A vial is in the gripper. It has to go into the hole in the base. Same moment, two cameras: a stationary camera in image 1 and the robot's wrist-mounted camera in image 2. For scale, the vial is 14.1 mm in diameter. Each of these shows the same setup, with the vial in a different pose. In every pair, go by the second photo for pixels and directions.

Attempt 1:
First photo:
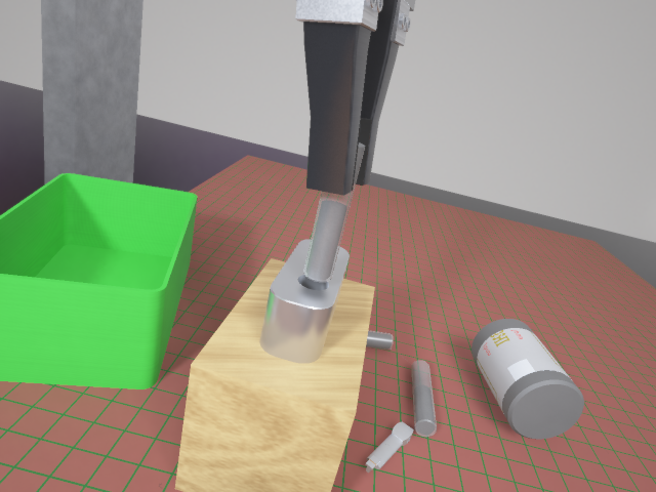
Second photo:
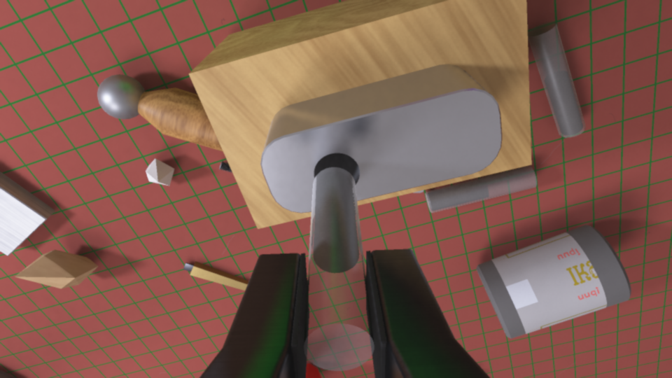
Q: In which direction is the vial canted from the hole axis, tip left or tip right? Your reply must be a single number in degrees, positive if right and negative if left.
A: 0
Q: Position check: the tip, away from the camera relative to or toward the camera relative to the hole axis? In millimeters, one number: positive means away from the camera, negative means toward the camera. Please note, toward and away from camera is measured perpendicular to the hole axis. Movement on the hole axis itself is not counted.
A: 2
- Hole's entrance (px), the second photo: (336, 173)
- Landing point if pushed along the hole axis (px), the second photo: (333, 177)

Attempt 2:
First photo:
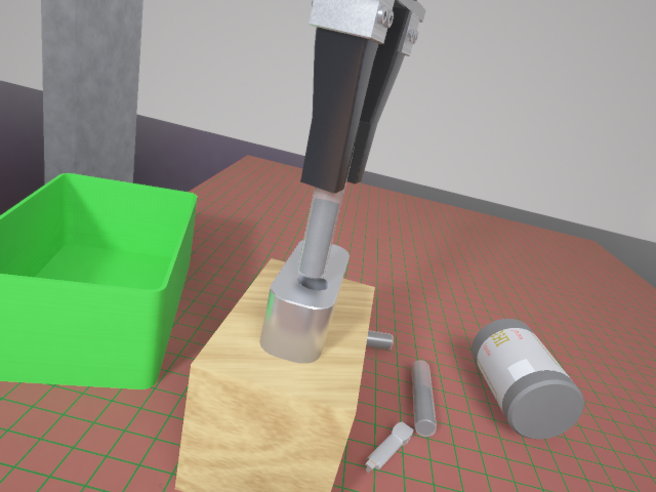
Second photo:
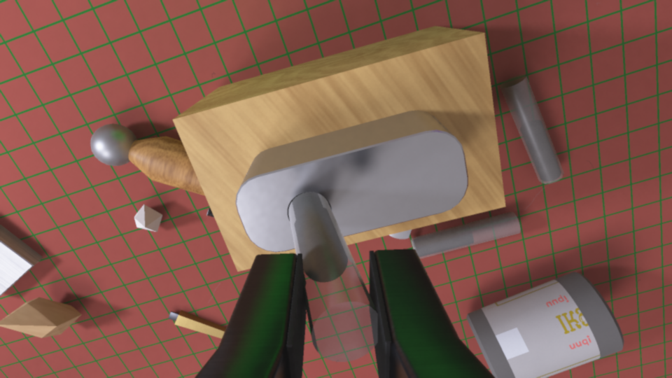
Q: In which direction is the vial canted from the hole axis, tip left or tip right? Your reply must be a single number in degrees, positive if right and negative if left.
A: -8
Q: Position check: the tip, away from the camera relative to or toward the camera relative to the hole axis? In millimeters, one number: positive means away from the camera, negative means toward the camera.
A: -2
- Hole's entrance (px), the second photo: (309, 212)
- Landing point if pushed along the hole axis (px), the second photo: (309, 206)

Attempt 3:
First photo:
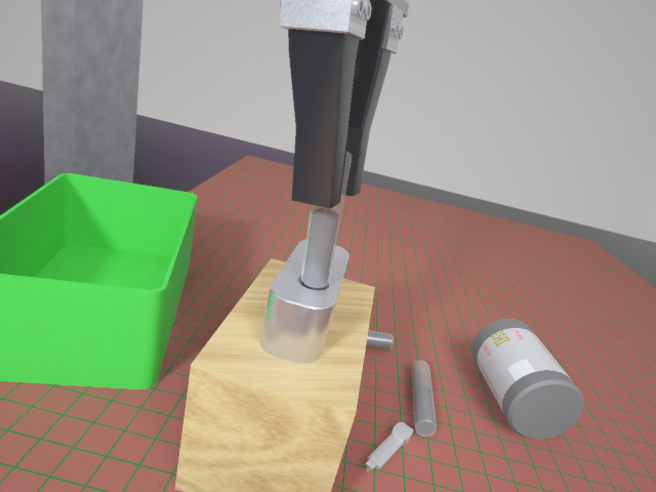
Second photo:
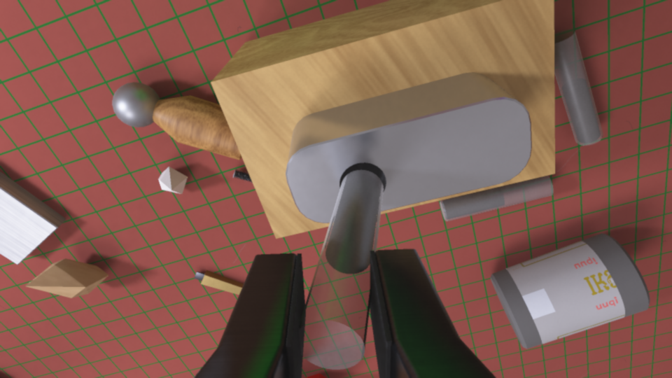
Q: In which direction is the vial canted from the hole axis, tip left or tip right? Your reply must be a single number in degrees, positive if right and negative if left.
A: 10
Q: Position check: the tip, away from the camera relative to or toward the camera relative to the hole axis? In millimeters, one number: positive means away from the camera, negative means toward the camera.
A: 1
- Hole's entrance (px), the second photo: (362, 183)
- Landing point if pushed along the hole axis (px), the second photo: (362, 185)

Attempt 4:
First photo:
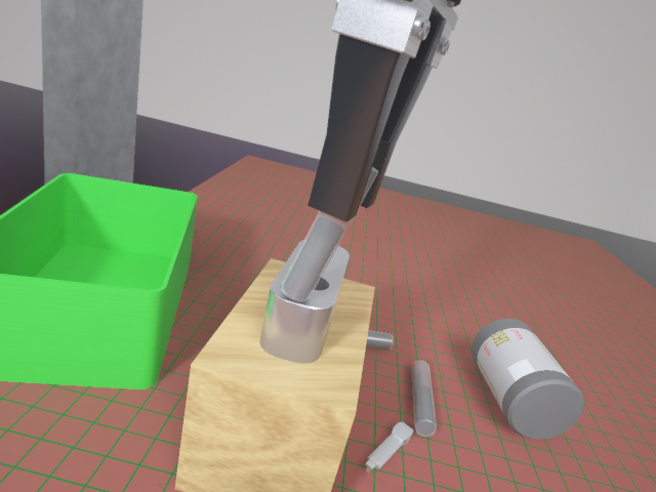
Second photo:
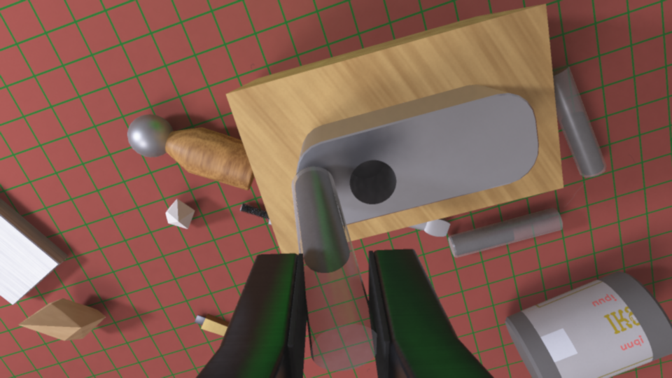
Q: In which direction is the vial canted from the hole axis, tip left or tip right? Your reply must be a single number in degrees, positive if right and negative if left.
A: -6
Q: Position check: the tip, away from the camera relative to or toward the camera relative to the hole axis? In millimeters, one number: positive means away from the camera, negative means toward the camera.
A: -2
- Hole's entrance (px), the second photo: (373, 182)
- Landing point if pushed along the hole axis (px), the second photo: (312, 182)

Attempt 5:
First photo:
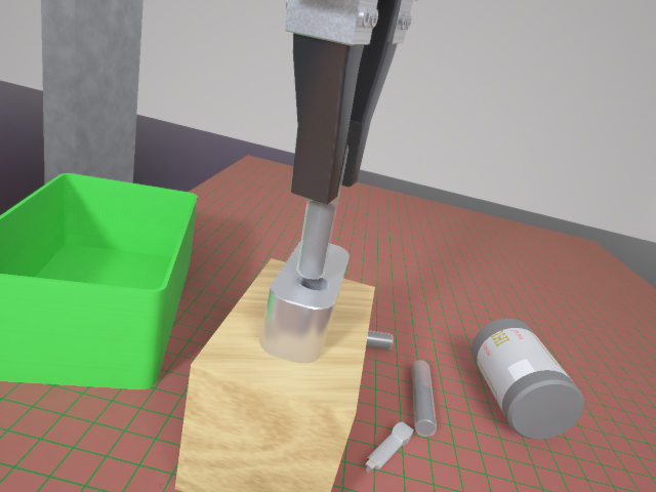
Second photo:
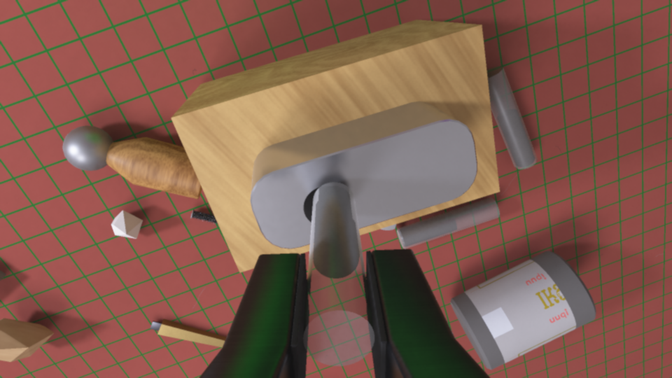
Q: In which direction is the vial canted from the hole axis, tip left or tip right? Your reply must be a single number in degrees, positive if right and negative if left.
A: 7
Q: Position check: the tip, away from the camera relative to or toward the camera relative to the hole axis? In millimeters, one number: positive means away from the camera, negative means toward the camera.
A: -3
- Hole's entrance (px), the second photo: (325, 206)
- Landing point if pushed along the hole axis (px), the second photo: (332, 196)

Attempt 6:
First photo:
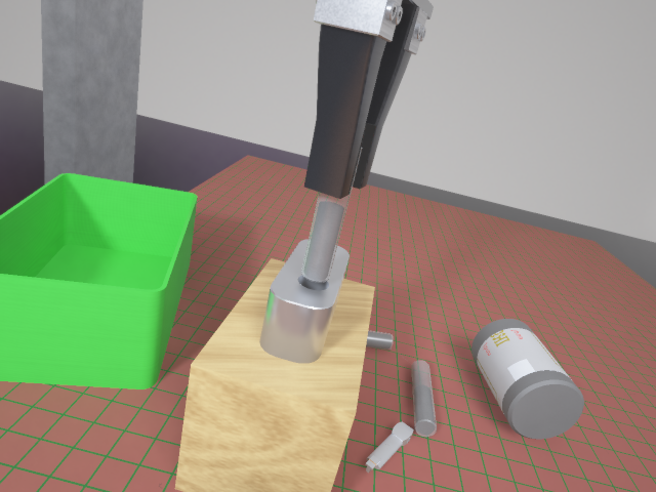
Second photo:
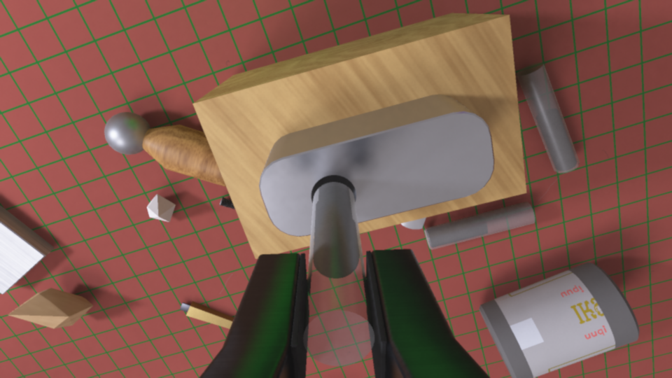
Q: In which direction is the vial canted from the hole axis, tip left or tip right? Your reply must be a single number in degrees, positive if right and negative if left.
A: 0
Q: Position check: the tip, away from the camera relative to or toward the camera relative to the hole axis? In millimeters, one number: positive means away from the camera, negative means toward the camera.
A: 0
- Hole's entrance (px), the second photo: (333, 196)
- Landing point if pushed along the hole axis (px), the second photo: (333, 196)
